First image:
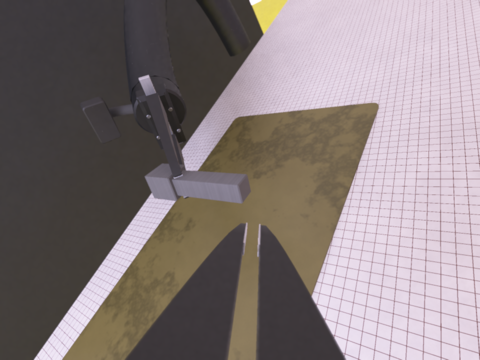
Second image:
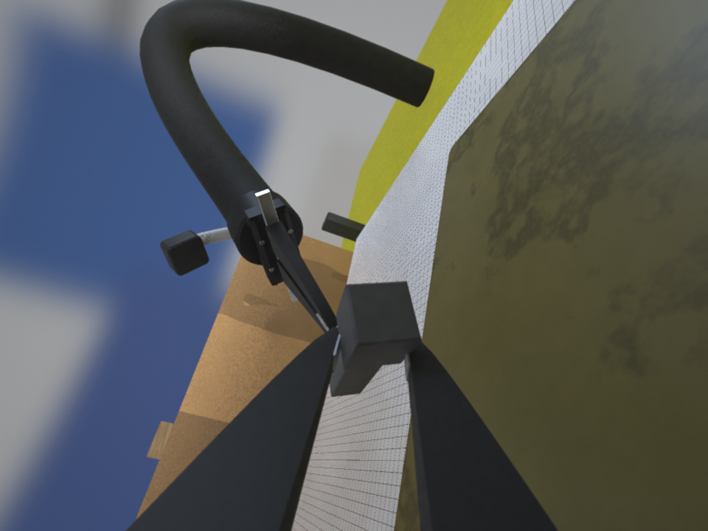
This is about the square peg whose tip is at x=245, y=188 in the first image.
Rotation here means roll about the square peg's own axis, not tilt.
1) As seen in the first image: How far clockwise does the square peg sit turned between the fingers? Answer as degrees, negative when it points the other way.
15

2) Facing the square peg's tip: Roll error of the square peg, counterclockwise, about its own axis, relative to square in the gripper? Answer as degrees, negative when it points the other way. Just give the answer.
-15

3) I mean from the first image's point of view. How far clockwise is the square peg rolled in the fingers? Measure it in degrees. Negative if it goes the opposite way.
15

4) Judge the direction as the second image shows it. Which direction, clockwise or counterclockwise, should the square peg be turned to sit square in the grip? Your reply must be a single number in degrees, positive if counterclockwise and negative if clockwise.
-15
